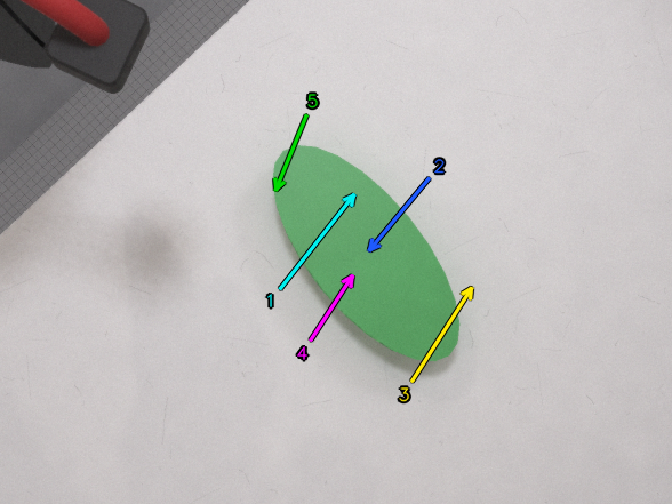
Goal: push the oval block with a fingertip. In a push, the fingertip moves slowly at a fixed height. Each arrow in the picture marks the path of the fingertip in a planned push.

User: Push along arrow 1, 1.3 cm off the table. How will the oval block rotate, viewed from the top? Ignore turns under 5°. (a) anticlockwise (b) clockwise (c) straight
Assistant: b
